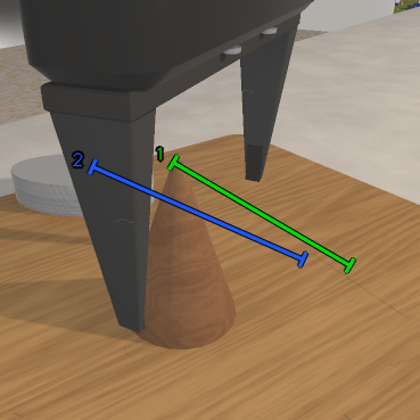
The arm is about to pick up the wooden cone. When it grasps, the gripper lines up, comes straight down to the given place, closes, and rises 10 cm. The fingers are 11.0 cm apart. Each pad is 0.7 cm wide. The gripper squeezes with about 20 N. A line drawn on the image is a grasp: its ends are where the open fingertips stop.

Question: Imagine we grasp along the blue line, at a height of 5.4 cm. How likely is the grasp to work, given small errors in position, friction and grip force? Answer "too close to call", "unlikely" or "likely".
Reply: likely
